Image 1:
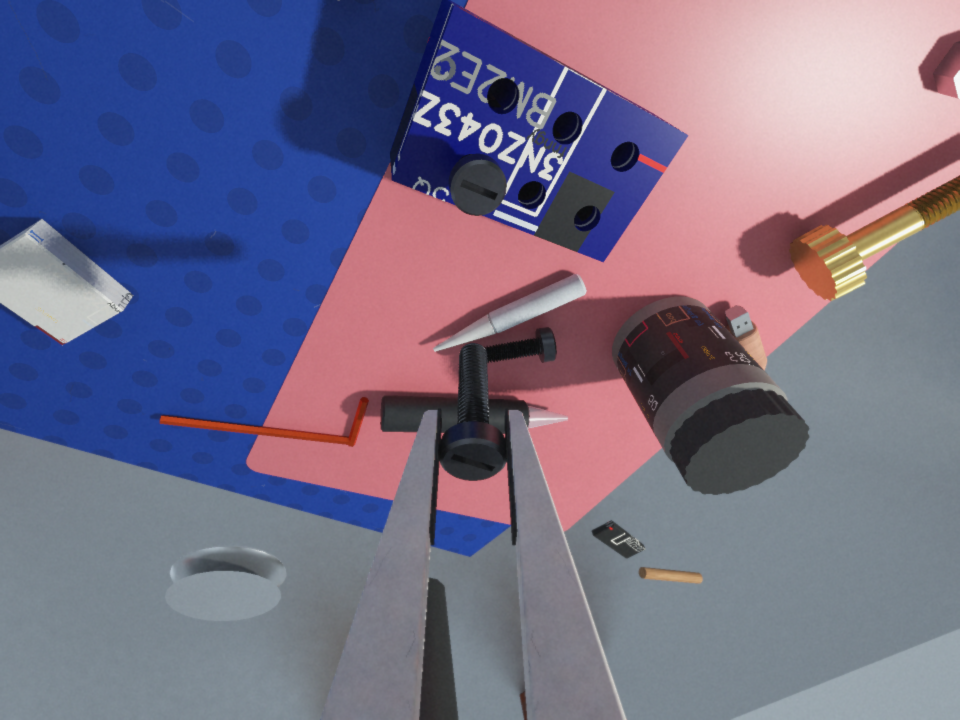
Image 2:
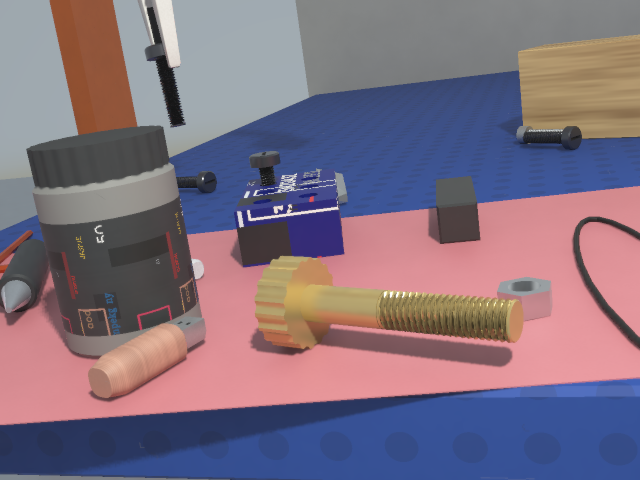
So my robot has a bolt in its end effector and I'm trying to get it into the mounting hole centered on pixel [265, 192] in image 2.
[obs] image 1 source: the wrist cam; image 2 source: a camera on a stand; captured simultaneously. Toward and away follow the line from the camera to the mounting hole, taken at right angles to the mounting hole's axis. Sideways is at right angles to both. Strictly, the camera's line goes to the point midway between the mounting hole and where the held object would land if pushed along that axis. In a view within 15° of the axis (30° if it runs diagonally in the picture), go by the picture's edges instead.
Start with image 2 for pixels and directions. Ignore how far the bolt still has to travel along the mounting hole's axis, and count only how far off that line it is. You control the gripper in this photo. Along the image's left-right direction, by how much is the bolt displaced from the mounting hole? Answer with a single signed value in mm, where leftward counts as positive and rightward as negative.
+35.5 mm
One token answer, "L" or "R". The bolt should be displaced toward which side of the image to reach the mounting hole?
R
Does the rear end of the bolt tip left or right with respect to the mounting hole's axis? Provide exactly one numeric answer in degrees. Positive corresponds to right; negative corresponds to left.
-2.8
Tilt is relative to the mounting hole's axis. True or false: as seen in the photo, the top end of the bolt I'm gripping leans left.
True
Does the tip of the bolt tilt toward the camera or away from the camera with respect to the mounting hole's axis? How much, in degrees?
Toward, 8.2 degrees
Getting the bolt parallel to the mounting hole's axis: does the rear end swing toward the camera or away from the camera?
Toward
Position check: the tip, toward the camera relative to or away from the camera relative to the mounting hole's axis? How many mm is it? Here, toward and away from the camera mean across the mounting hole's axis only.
Away, 14.1 mm
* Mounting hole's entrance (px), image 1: [532, 195]
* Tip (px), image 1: [473, 353]
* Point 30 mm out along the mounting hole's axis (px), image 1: [559, 240]
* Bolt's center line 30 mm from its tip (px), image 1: [473, 434]
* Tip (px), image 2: [178, 126]
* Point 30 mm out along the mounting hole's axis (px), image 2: [255, 129]
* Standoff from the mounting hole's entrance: 35.9 mm
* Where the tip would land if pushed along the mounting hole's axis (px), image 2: [191, 199]
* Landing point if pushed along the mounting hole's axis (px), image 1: [457, 286]
